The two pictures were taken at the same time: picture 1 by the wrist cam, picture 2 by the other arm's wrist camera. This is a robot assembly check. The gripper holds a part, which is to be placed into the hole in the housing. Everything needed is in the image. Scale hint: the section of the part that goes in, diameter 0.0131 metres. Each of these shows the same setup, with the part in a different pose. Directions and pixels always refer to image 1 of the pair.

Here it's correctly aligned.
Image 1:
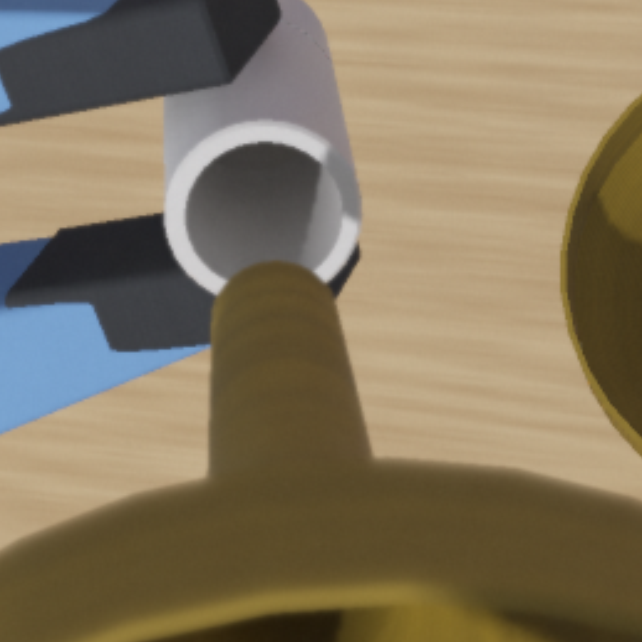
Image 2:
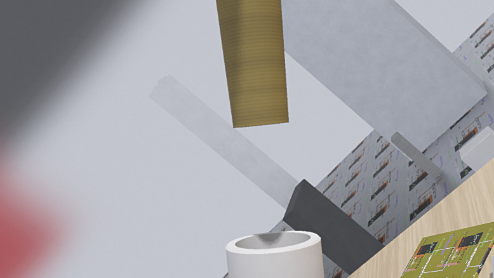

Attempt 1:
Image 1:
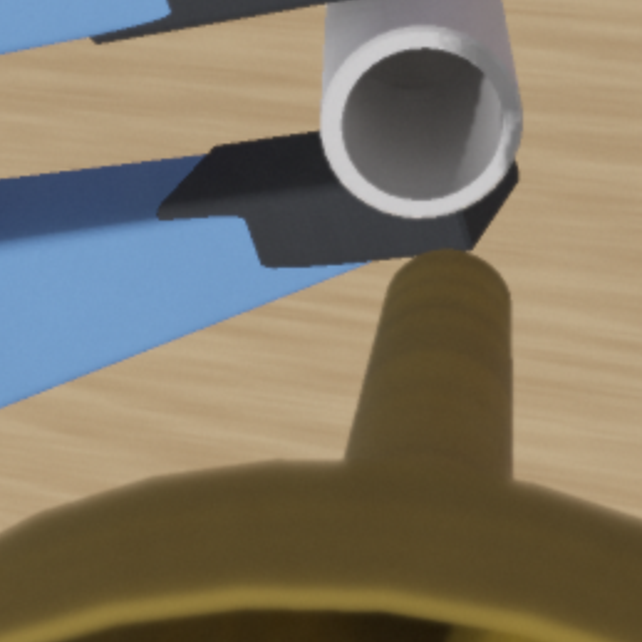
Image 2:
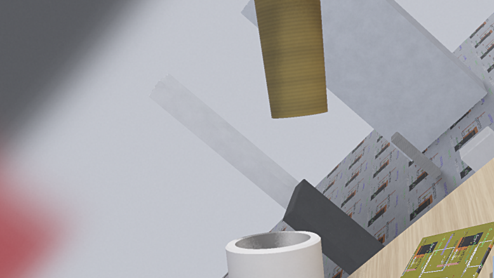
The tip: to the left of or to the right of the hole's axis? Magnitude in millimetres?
right, 1.0 mm
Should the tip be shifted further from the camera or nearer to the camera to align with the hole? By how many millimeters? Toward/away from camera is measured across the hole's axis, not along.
nearer, 7.3 mm
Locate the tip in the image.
(447,307)
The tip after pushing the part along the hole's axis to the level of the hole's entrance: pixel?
(438,199)

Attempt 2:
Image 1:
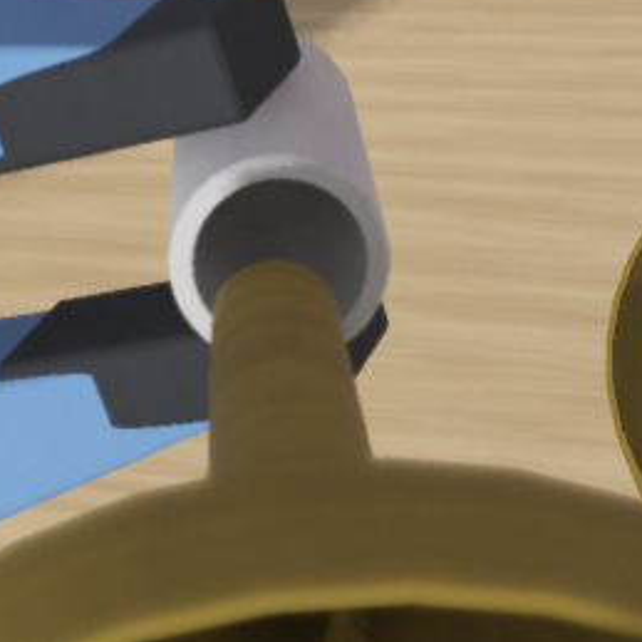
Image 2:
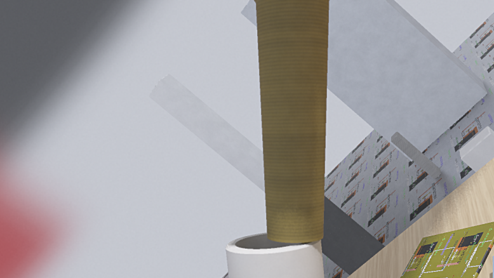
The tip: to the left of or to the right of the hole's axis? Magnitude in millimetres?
left, 0.9 mm
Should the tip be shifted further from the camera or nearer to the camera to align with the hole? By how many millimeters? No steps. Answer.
nearer, 4.5 mm
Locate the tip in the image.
(274,318)
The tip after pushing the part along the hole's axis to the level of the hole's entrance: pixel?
(274,316)

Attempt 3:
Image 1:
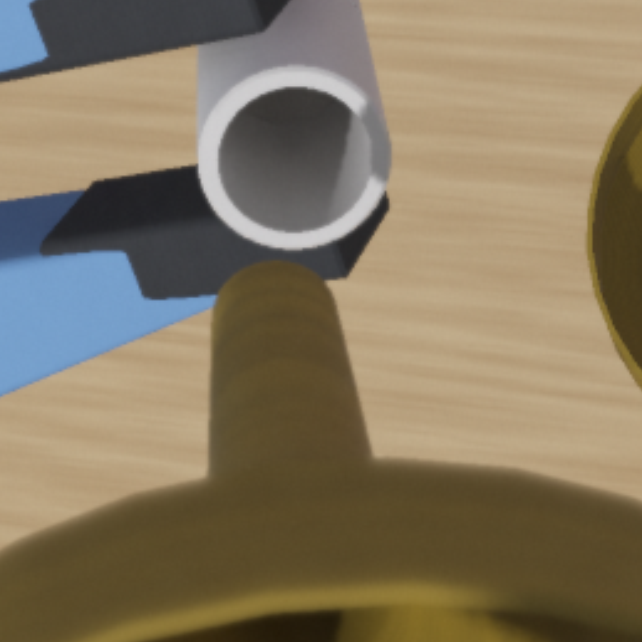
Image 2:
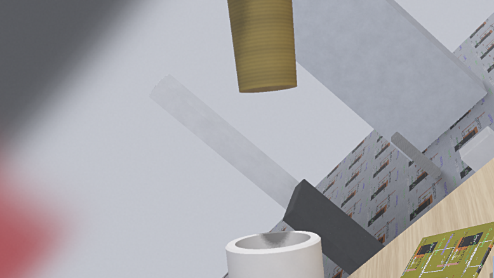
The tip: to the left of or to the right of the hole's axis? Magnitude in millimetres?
left, 3.0 mm
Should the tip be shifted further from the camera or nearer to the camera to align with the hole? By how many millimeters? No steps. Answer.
nearer, 2.7 mm
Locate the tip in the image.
(274,318)
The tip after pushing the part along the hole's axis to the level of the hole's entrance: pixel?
(265,190)

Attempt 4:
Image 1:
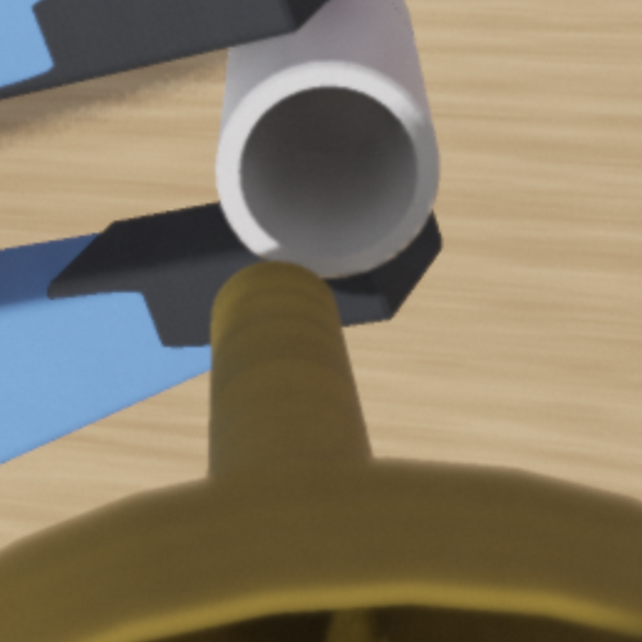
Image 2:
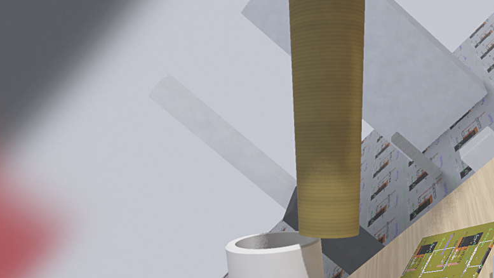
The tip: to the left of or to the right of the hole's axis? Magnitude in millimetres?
left, 4.5 mm
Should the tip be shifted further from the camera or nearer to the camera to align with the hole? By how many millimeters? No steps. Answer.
nearer, 11.9 mm
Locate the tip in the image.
(274,318)
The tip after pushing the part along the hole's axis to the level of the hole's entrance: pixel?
(275,310)
